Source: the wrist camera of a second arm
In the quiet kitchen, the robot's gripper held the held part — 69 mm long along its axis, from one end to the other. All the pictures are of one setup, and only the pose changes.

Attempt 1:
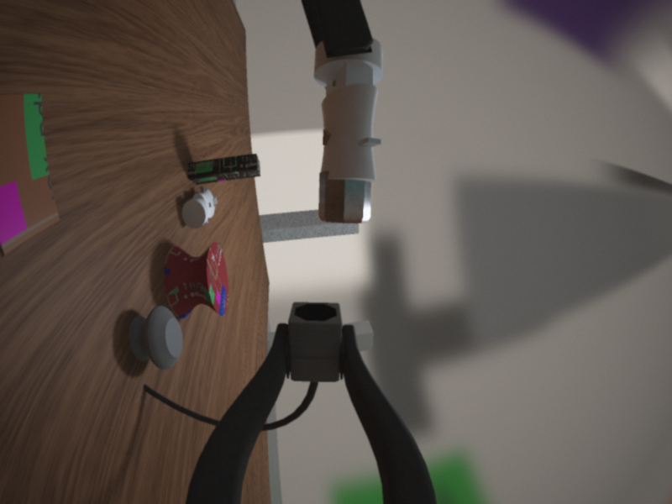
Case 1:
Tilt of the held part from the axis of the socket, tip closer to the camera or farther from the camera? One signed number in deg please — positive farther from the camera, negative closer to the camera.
-1
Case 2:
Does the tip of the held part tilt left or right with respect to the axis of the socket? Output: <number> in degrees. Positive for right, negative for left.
0
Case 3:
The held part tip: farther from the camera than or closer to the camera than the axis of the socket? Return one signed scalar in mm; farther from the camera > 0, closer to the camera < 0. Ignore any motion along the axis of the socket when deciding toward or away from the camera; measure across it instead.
-7
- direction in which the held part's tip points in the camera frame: [-0.03, 0.98, 0.19]
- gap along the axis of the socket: 41 mm

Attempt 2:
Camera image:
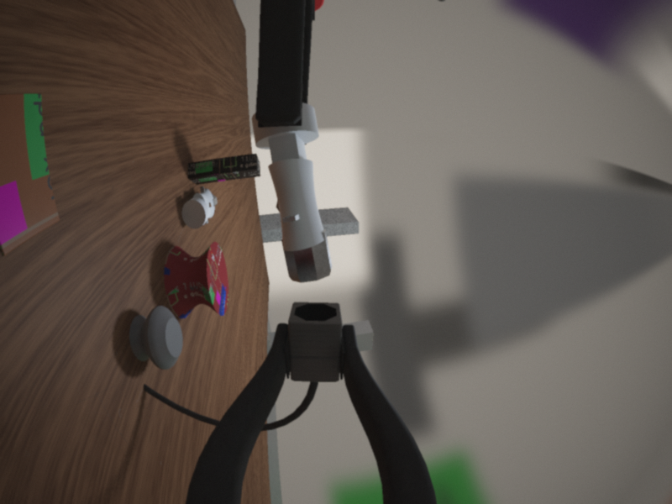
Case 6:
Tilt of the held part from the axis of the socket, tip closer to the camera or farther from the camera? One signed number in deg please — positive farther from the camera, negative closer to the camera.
-1
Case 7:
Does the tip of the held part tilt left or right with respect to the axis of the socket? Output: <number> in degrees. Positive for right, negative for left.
11
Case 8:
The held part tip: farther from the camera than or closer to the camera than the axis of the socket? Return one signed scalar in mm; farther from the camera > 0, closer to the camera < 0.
2
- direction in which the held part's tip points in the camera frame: [0.16, 0.97, 0.20]
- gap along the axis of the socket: 16 mm

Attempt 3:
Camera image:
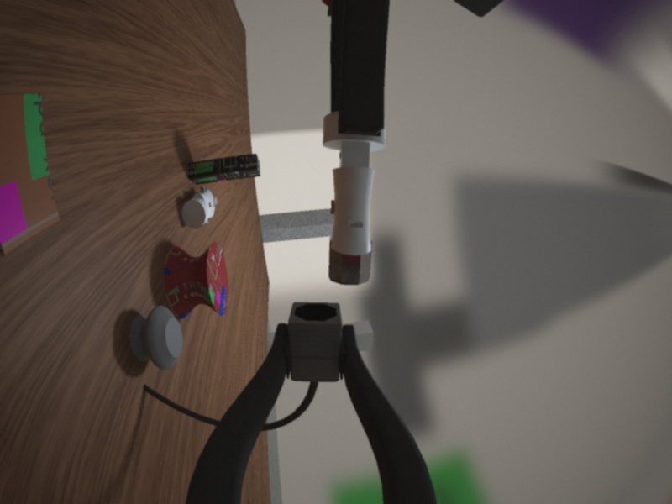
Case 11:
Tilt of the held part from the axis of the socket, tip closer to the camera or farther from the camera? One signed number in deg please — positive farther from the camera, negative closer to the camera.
0
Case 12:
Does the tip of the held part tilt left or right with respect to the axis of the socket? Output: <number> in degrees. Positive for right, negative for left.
0
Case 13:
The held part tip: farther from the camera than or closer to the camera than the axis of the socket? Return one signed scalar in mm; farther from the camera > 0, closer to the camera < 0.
6
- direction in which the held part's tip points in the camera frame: [-0.03, 0.98, 0.21]
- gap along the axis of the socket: 14 mm

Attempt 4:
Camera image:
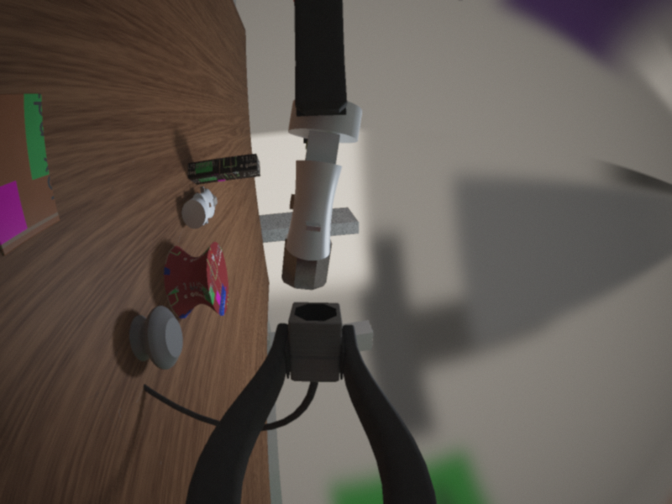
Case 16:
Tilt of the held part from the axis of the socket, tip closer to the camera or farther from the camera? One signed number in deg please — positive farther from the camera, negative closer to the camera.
4
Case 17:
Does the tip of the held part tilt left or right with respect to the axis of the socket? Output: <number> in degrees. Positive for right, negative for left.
-6
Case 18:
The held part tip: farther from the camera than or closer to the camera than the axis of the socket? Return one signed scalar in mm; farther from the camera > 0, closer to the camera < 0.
-3
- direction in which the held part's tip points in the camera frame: [-0.14, 0.95, 0.26]
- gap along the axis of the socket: 15 mm

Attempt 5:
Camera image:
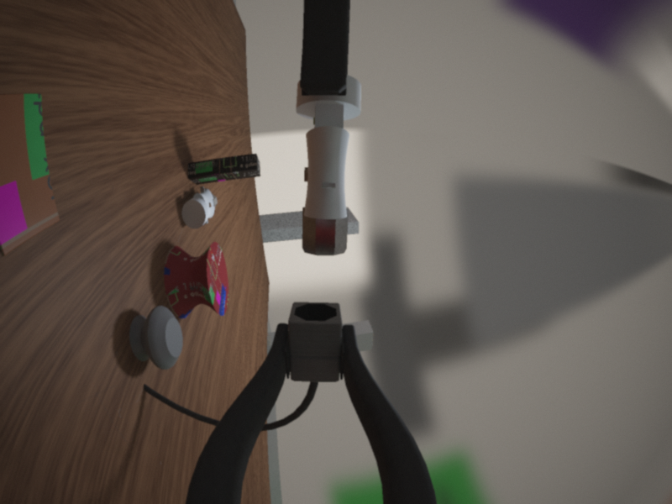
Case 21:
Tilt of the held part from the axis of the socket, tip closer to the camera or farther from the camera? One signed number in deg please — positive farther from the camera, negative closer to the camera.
0
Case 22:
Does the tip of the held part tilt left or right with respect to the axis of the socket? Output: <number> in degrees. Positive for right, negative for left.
0
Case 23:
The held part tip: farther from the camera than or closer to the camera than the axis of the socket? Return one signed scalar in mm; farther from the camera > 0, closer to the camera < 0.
1
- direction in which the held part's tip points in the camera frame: [-0.03, 0.98, 0.21]
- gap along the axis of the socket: 27 mm

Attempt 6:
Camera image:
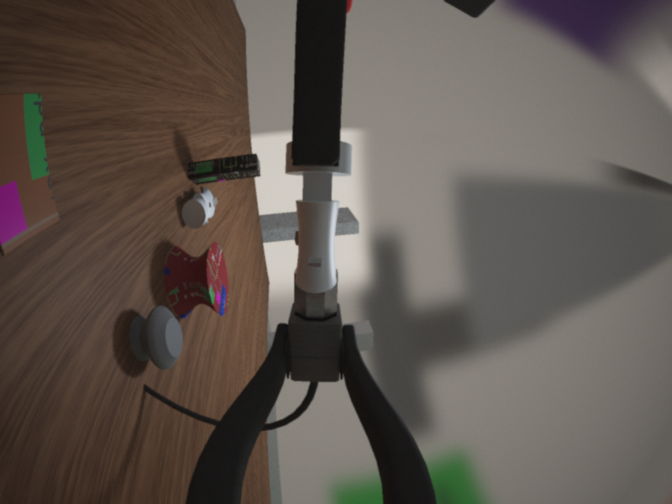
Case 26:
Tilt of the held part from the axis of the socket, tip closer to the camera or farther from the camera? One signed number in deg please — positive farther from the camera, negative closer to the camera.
0
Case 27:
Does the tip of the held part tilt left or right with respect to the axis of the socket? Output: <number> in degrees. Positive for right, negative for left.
0
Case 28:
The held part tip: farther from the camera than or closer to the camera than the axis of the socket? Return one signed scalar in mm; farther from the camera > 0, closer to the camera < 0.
0
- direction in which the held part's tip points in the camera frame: [-0.03, 0.98, 0.21]
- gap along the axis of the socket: 1 mm

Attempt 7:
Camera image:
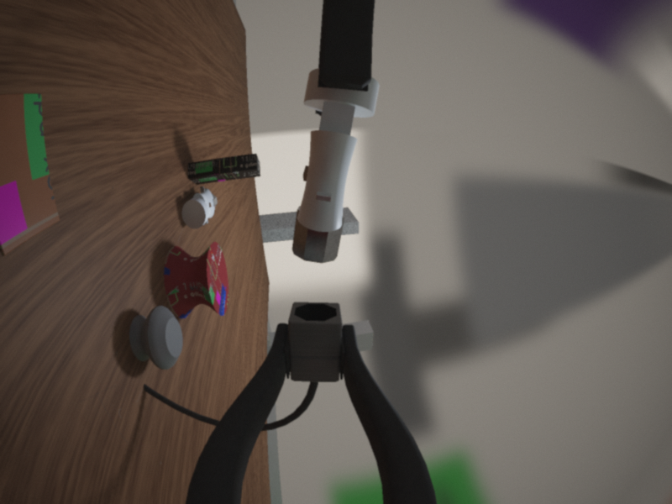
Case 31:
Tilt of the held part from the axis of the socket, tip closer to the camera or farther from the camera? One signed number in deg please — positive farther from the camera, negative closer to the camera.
8
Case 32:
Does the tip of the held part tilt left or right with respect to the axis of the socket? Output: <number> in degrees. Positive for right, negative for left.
-7
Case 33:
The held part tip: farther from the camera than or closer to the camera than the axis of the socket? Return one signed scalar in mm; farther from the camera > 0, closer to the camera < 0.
-2
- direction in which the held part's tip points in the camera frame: [-0.17, 0.93, 0.33]
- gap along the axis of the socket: 26 mm

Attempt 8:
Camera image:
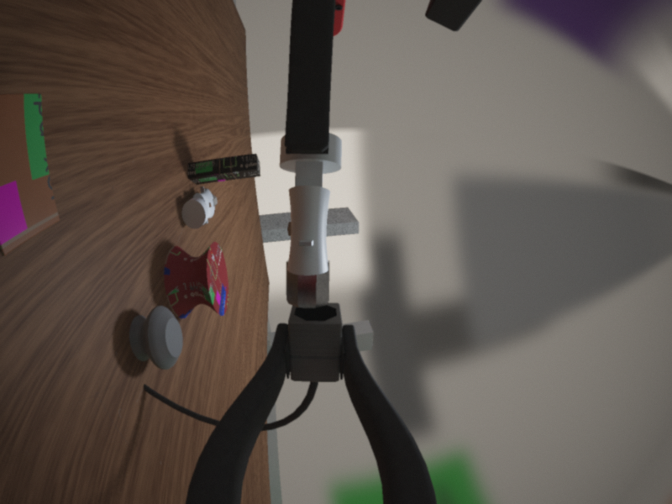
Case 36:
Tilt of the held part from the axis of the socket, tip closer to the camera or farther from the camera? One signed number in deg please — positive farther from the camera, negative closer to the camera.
-7
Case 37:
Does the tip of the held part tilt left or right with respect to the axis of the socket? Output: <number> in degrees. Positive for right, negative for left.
0
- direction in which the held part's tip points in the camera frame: [-0.02, 1.00, 0.09]
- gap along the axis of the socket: 4 mm
